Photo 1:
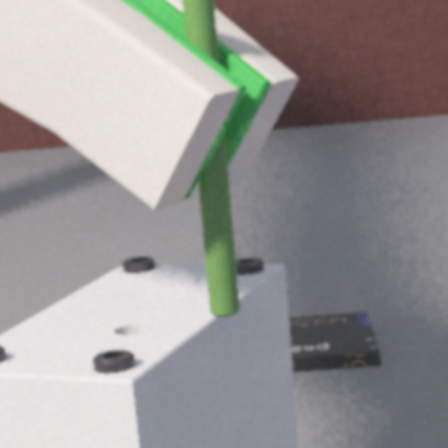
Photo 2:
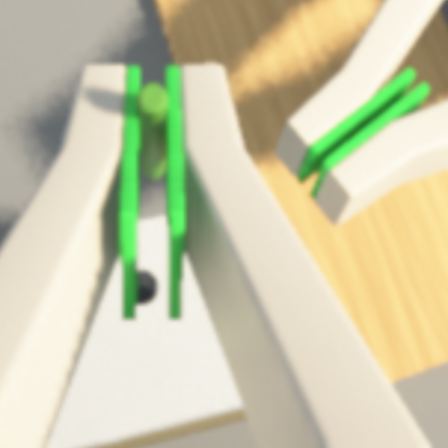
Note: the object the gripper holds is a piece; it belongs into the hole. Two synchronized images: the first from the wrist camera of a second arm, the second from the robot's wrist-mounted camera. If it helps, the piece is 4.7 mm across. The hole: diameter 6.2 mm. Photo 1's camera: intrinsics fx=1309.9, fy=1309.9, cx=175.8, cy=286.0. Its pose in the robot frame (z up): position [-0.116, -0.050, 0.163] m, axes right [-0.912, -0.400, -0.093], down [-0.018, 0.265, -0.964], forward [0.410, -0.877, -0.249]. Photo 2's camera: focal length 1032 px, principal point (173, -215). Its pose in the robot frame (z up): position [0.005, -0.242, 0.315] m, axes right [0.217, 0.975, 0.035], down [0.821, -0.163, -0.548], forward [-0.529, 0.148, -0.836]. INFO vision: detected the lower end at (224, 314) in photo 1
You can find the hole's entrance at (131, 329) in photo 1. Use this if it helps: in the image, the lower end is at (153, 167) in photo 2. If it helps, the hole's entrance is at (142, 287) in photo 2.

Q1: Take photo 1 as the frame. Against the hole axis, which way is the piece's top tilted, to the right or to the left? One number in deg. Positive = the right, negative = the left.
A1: 0

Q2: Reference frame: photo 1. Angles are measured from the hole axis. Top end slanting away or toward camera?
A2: away

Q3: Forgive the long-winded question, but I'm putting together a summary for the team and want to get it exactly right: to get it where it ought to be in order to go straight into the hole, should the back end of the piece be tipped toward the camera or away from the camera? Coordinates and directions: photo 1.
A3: Toward

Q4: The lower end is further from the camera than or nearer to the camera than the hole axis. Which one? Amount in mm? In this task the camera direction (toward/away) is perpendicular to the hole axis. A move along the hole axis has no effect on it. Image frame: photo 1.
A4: Nearer, 14 mm

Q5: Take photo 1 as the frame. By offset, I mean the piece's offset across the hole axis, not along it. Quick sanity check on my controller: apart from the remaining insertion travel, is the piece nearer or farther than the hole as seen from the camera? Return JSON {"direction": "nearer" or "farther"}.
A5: {"direction": "nearer"}

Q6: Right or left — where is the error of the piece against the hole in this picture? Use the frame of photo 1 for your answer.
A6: Right

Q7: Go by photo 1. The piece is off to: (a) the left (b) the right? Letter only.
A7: b
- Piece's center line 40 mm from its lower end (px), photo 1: (202, 50)
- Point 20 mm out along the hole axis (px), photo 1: (119, 210)
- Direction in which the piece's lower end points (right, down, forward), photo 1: [0.09, 0.97, 0.22]
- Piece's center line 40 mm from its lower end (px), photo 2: (152, 111)
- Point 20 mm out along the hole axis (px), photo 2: (143, 270)
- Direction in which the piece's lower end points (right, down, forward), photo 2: [-0.01, 0.54, 0.84]
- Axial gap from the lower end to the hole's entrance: 5 mm
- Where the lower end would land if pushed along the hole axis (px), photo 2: (152, 173)
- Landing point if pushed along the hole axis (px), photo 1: (227, 345)

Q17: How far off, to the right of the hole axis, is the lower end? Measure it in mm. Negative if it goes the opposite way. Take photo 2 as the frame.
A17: 2

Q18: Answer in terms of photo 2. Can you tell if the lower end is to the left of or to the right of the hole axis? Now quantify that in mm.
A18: Right, 2 mm

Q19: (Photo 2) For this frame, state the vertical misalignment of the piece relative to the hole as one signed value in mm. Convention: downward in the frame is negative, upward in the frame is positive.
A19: +20 mm

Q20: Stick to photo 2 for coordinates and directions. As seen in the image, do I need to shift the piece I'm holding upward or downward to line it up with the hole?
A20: downward
